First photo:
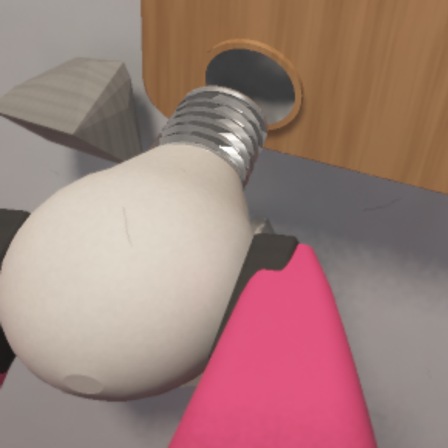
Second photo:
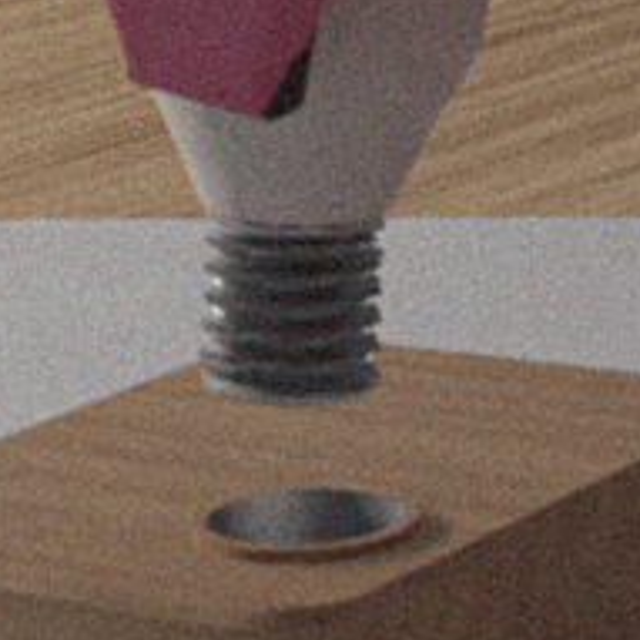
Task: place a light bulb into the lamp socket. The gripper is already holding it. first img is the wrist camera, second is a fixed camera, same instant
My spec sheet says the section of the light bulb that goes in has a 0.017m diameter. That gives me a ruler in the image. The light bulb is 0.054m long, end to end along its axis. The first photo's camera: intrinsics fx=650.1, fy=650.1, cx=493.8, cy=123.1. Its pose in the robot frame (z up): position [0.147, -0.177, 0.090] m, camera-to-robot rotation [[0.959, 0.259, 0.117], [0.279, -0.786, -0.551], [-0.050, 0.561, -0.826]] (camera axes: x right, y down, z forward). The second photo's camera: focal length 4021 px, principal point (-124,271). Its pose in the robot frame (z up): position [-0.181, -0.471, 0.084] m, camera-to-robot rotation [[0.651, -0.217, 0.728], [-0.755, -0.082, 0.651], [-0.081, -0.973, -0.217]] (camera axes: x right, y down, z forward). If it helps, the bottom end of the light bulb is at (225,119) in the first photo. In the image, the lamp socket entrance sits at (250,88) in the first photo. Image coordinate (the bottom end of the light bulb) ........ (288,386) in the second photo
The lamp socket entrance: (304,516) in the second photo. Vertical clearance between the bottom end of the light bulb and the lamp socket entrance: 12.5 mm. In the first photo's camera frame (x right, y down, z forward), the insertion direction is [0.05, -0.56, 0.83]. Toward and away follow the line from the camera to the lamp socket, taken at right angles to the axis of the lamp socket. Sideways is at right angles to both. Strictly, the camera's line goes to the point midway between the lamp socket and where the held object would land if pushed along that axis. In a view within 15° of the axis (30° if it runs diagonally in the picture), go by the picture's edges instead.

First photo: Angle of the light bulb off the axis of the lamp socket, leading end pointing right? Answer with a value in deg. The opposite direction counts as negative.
-5
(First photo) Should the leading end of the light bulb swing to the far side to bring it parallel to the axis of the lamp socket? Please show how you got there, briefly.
If it were straight, the light bulb would be seen about 42° from end-on
It's seen about 44° from end-on
Its rear end leans 44 - 42 = 2° to the far side, so its leading end points to the near side
So: yes
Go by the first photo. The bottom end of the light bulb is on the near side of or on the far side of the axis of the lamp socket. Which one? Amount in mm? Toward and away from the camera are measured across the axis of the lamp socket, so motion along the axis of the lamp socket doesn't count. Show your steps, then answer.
The first photo: leading end at (225,119), lamp socket at (250,88)
The second photo: leading end at (288,386), lamp socket at (304,516)
Let g be the gap along the axis, d the offset away from the first photo's camera, and s the offset to the right in the first photo
s ≈ -0.5 mm
In the first photo it looks 7.4 mm out along the axis: 0.62 g + 0.78 d = 7.4
In the second photo it looks 12.1 mm out along the axis: 0.96 g - 0.24 d + 0.15 s = 12.1
Solving: g = 12.6 mm, d = -0.5 mm
So: near side, 0.5 mm
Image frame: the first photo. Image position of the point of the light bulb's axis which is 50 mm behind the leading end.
(97,358)
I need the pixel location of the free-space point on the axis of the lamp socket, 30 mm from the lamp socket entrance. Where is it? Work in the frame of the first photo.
(186,179)
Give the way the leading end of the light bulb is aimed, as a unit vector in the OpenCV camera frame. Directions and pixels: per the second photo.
[-0.01, 0.98, 0.22]
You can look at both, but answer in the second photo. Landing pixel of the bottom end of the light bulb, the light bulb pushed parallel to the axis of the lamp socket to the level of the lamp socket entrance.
(296,516)
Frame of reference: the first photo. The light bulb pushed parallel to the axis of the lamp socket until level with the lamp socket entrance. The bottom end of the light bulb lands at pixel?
(249,85)
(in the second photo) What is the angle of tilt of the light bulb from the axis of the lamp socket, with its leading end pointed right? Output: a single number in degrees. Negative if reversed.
-5
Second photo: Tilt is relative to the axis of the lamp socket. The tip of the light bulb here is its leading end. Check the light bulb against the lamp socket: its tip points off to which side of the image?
Left
